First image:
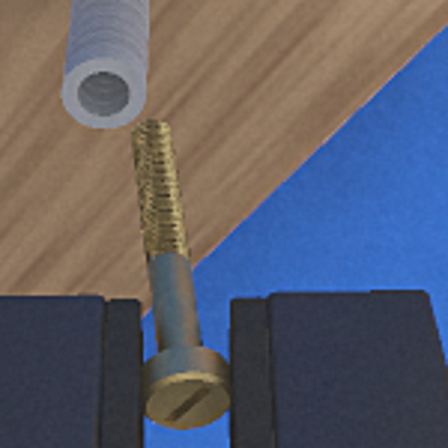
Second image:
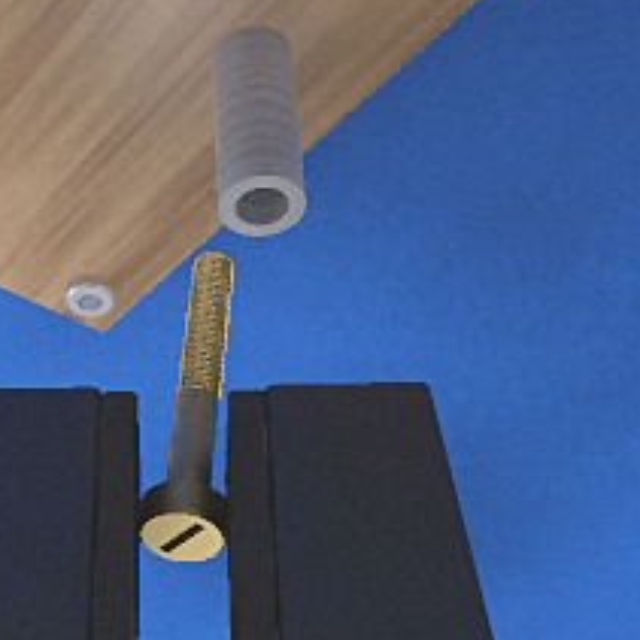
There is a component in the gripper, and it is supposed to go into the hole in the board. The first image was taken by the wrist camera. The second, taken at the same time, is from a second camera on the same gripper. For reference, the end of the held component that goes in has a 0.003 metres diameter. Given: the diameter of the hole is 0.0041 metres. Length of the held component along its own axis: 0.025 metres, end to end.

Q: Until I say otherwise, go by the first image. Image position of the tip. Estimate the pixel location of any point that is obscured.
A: [151, 133]

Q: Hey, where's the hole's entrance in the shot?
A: [103, 94]

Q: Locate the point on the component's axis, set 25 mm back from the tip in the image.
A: [187, 403]

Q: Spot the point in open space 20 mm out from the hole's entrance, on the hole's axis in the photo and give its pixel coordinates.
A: [90, 267]

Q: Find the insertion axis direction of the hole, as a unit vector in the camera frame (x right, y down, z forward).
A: [0.11, -0.71, 0.69]

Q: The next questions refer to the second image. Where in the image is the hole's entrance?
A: [261, 206]

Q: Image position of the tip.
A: [214, 264]

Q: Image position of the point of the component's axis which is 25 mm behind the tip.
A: [182, 536]

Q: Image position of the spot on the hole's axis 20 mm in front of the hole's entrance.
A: [275, 422]

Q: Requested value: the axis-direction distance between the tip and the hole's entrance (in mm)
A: 5.5 mm

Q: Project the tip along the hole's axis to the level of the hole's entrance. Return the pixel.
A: [212, 210]

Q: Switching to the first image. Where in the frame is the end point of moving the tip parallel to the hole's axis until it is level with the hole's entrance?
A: [152, 91]

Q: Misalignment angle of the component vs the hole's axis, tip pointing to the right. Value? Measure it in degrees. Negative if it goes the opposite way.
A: -7

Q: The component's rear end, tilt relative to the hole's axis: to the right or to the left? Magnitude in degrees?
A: right, 7°

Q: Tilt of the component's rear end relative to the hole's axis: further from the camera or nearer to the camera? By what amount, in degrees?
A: further, 5°

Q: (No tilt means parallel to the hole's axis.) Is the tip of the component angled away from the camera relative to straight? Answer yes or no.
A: no

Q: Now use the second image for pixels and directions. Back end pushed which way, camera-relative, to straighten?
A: Away from the camera.

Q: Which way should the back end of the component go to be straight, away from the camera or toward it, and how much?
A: Away from the camera, 6 degrees.
